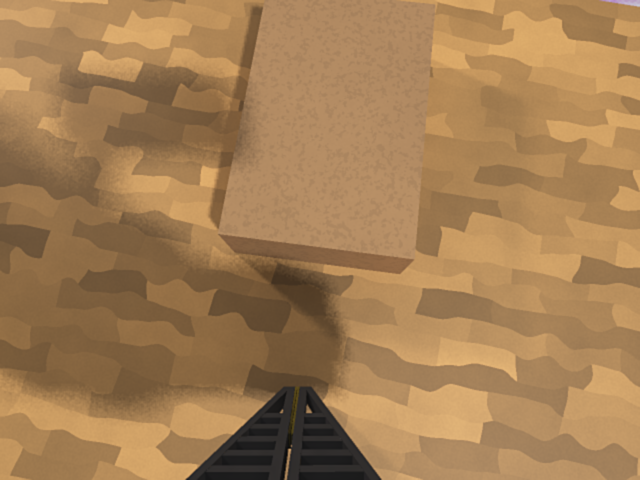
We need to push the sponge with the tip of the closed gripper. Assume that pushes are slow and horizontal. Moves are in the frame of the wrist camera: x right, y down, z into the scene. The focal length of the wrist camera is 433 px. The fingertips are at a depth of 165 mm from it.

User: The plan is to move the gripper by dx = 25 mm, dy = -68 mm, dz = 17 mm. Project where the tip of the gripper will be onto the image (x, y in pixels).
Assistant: [359, 218]

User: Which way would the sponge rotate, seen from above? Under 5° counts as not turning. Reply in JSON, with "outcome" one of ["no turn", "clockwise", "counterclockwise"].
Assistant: {"outcome": "counterclockwise"}
